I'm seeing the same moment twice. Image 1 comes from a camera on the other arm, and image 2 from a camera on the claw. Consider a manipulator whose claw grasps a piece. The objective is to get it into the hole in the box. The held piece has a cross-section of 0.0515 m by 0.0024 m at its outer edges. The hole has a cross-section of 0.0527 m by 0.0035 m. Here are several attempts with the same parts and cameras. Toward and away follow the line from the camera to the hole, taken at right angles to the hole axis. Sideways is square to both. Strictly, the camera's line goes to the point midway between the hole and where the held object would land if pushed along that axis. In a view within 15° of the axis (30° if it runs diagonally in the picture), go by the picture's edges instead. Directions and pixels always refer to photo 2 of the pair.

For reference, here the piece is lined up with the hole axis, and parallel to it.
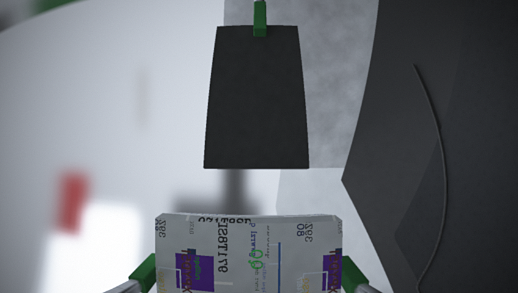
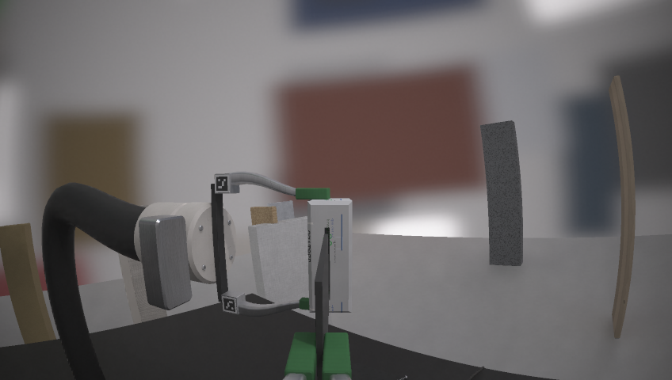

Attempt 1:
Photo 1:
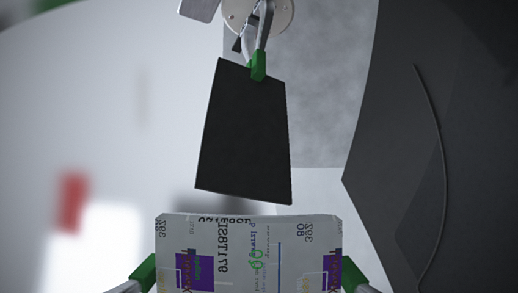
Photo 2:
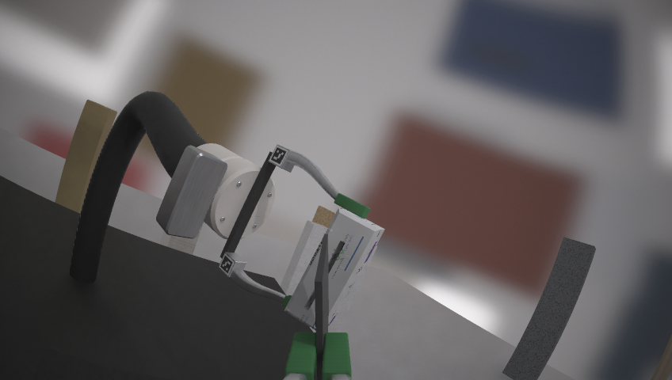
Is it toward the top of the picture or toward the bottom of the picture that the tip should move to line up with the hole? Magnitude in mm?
0 mm
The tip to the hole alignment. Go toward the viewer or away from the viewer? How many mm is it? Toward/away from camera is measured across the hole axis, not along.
5 mm away
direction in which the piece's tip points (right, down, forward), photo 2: [-0.01, -0.02, 1.00]
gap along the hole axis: 9 mm

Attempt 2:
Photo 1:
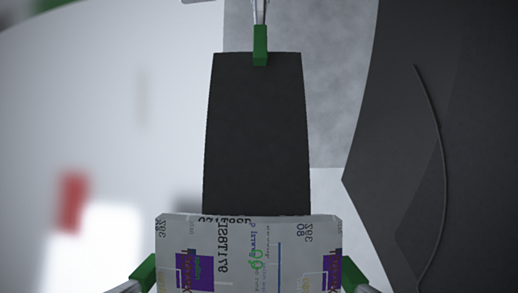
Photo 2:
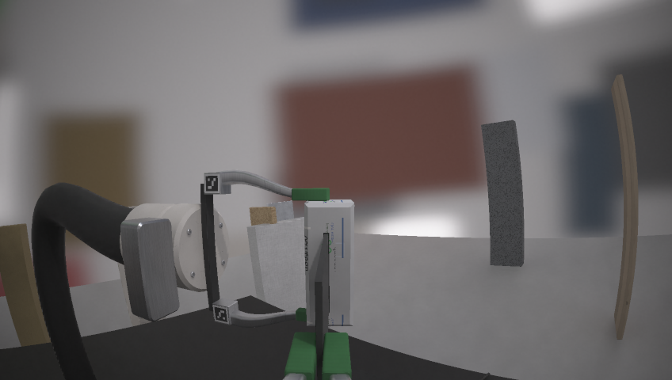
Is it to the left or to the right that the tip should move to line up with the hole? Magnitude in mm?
0 mm
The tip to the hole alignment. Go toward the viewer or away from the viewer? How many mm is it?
0 mm
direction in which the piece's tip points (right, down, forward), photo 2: [-0.01, -0.02, 1.00]
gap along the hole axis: 0 mm
